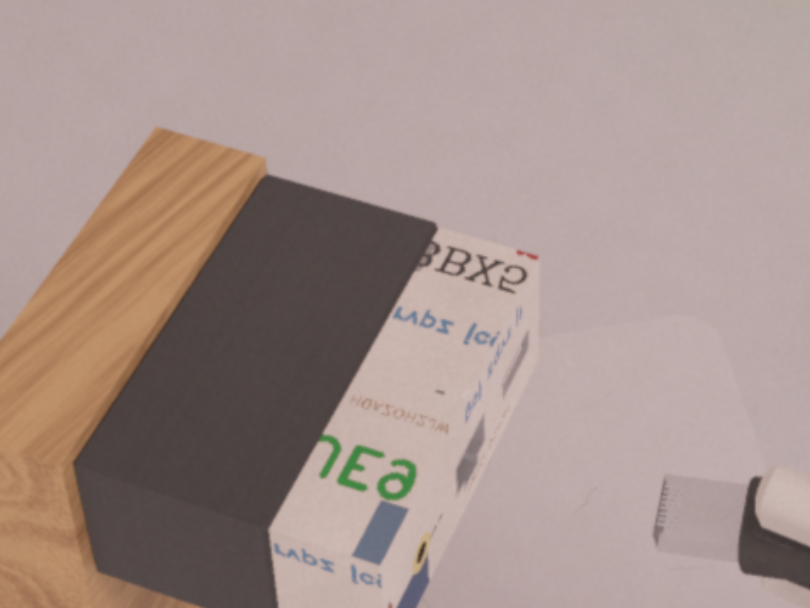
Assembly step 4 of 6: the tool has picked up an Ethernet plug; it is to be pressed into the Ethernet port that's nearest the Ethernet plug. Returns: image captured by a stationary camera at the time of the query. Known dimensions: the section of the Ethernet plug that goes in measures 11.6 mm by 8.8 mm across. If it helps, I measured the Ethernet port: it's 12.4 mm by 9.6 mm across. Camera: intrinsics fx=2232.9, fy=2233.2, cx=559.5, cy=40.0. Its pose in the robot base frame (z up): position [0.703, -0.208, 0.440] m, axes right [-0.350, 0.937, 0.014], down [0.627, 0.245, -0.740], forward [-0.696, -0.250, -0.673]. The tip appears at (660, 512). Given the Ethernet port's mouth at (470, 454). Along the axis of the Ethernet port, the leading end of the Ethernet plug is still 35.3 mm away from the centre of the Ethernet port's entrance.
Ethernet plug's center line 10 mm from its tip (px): (717, 520)
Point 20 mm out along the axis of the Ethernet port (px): (576, 487)
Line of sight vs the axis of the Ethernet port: 76.2 deg
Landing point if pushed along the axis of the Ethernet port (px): (471, 452)
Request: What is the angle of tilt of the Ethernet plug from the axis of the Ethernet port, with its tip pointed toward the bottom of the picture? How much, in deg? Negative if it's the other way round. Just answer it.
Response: 9.3
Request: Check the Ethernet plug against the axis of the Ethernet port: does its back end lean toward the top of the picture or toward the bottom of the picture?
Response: Up
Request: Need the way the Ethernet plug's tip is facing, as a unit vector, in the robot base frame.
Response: [0.11, -0.99, -0.12]
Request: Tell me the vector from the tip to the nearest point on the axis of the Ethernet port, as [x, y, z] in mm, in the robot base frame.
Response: [0.3, 0.0, 0.0]
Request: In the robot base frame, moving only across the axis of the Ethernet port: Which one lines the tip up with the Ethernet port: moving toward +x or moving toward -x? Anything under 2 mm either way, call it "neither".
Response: neither
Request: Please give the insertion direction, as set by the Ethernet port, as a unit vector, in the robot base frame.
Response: [0.00, -1.00, 0.00]
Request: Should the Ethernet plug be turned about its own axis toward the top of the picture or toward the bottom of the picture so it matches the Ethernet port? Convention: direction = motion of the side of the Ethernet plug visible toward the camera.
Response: Up
